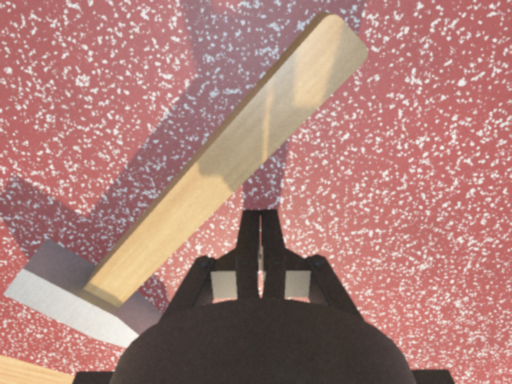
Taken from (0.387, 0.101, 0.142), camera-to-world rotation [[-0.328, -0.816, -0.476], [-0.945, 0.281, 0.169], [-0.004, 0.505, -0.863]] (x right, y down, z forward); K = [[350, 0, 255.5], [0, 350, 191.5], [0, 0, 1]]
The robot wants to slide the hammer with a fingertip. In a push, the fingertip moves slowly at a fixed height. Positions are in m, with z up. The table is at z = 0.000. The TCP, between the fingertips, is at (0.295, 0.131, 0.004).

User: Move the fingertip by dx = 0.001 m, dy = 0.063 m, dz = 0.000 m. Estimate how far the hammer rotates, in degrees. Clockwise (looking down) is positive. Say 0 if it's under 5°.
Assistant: -22

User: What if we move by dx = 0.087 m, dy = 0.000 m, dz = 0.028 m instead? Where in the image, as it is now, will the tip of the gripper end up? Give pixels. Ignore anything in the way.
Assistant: (165, 46)

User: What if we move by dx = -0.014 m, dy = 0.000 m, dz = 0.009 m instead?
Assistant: (269, 255)
